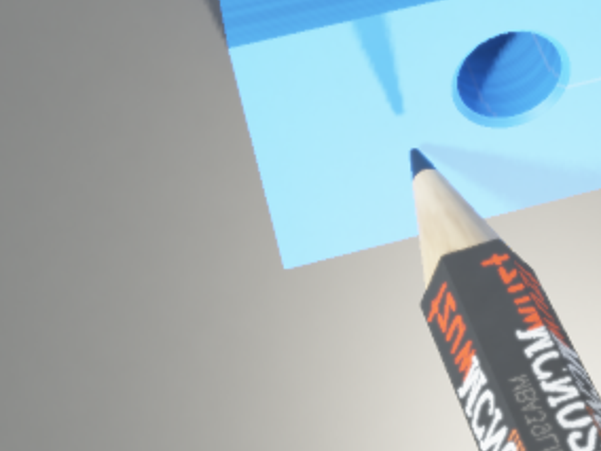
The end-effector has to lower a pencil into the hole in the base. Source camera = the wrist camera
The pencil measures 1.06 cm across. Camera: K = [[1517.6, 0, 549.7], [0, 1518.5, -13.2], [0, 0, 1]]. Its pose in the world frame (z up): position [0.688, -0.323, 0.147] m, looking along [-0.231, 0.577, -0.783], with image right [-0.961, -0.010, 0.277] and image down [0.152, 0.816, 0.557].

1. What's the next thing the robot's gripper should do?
Swing the pencil's back end 5° to the left and 6° further from the camera, pivoting on its leading end. Shift the pencil 11.7 mm to the right and 2.7 mm nearer to the camera. Then push it straight in.

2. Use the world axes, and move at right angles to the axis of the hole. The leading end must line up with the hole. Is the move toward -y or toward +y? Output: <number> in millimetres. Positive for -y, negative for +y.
5.5

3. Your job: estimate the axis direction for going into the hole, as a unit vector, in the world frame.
[0.00, 0.00, -1.00]

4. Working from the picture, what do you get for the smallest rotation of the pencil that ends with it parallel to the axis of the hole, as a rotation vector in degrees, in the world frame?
[-7, 3, 0]

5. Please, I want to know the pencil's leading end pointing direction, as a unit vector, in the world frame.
[0.05, 0.13, -0.99]

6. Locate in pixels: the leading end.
(414, 152)

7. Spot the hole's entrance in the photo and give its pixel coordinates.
(511, 79)

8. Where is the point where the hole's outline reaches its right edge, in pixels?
(562, 60)

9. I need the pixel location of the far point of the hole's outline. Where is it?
(524, 117)

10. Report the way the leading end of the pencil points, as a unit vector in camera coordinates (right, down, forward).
[-0.32, -0.44, 0.84]

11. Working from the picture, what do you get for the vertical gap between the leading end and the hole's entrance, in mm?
2.1 mm

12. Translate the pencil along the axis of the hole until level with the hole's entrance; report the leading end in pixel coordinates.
(409, 139)

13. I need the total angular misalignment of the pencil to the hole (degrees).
8°
